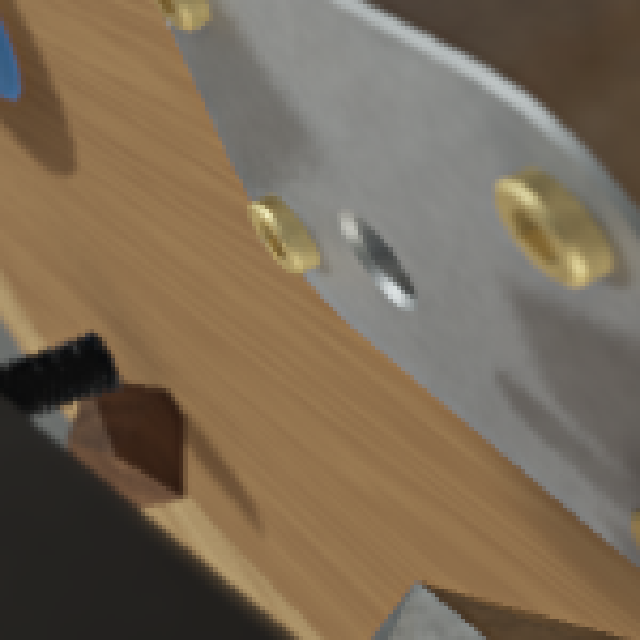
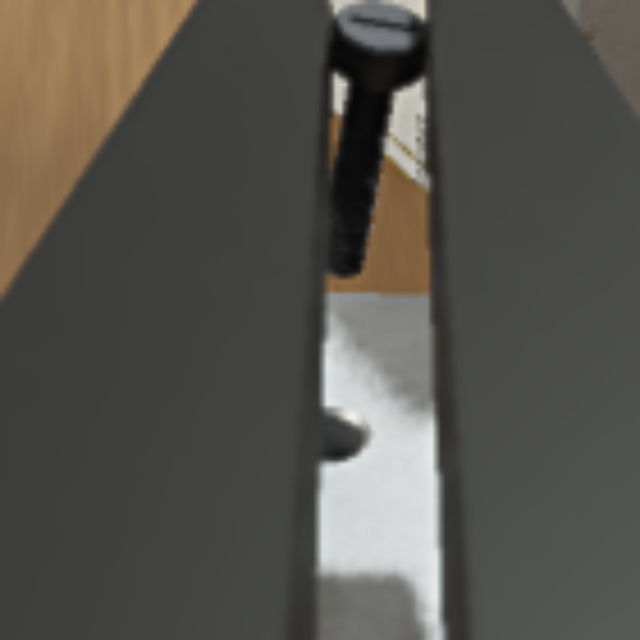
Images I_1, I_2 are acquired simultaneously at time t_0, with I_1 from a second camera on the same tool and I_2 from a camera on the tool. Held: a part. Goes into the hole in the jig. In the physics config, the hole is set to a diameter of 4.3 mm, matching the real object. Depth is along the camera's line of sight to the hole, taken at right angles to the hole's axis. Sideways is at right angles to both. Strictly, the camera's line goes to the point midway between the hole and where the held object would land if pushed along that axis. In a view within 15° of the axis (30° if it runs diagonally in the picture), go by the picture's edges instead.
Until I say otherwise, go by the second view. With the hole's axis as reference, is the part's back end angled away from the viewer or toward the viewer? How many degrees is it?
0 degrees
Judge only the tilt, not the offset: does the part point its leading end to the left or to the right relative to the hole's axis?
Left
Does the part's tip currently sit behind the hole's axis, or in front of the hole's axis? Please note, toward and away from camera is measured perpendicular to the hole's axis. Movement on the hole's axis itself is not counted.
Behind
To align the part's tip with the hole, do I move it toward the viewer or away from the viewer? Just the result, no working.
Toward
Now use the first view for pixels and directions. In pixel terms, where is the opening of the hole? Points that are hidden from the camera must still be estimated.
(377, 259)
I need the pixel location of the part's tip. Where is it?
(107, 359)
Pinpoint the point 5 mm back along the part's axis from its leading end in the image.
(8, 393)
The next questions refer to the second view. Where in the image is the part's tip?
(340, 264)
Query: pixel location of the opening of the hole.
(331, 434)
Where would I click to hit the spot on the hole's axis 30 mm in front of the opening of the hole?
(325, 47)
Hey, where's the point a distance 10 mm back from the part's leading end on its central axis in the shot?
(363, 134)
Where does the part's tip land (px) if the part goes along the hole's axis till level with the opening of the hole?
(342, 421)
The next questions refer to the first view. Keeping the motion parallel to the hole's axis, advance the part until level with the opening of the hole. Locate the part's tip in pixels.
(356, 236)
